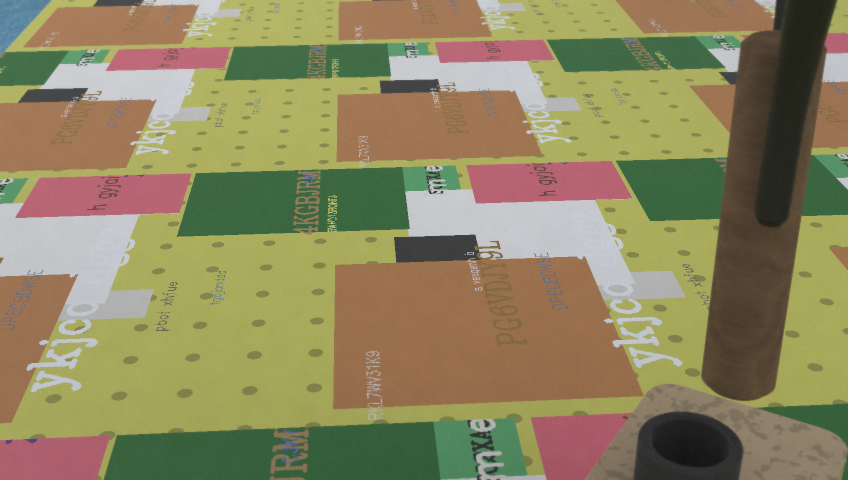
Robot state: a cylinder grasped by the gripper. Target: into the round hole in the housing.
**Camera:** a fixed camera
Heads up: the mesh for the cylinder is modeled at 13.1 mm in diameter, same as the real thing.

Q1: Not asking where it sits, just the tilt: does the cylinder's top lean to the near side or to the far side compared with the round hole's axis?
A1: Far side

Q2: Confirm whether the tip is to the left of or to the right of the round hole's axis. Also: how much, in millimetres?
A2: 6.7 mm right

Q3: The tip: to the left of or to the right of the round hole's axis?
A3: Right

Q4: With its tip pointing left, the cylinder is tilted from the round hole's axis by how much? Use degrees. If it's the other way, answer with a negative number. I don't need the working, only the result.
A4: -1

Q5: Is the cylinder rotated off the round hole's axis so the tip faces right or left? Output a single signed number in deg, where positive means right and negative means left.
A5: 1

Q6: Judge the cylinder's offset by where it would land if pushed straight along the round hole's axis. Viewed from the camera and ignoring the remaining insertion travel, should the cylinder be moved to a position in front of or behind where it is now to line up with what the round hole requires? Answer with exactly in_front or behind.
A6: in_front
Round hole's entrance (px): (690, 440)
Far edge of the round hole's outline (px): (694, 418)
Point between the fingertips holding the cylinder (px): (769, 197)
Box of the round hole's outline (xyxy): [651, 417, 729, 465]
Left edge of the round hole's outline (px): (651, 433)
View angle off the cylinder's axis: 60 deg
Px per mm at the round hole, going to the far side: 3.3
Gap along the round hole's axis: 9.3 mm
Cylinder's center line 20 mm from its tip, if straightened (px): (752, 290)
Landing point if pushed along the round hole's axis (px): (730, 426)
